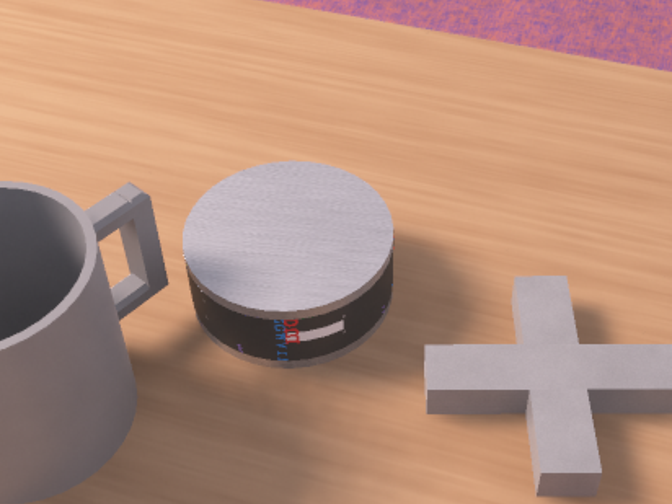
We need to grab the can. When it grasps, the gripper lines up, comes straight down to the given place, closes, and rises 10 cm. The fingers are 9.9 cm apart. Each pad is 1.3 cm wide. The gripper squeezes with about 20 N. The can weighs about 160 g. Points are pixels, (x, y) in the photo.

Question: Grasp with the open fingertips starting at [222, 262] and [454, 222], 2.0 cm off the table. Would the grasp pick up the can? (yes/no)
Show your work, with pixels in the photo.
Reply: Way in: a finger hits the can at [204, 228].
Answer: no
